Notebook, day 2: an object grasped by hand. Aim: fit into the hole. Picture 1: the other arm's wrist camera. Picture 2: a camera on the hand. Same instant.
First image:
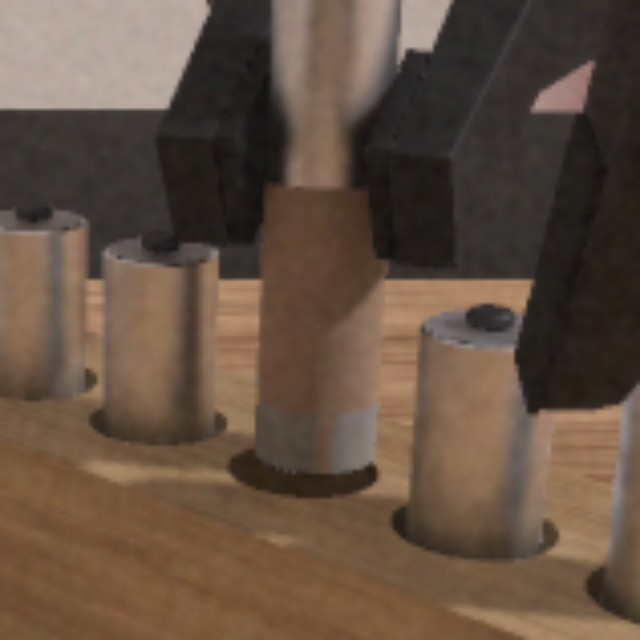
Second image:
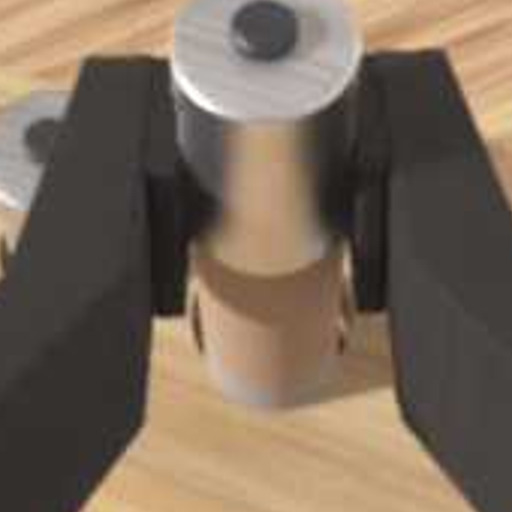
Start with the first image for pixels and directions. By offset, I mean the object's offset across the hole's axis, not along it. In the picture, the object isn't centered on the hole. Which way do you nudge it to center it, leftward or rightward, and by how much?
Leftward, 0.9 mm
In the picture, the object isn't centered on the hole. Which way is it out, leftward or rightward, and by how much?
Rightward, 0.9 mm
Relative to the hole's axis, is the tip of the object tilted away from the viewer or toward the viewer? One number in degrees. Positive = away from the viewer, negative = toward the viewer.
0
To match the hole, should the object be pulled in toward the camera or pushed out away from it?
Pulled in
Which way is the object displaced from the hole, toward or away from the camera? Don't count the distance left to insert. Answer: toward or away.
away
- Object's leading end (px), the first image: [314, 456]
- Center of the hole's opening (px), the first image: [302, 469]
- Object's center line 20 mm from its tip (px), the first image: [325, 234]
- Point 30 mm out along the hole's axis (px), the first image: [319, 123]
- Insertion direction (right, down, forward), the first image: [-0.01, 0.96, 0.29]
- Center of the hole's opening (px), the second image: [271, 314]
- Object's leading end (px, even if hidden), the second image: [271, 350]
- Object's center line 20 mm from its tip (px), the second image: [268, 236]
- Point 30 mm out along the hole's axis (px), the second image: [267, 122]
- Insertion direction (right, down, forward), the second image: [0.01, 0.50, 0.86]
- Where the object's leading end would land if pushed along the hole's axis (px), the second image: [271, 350]
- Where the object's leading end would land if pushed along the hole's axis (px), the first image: [314, 458]
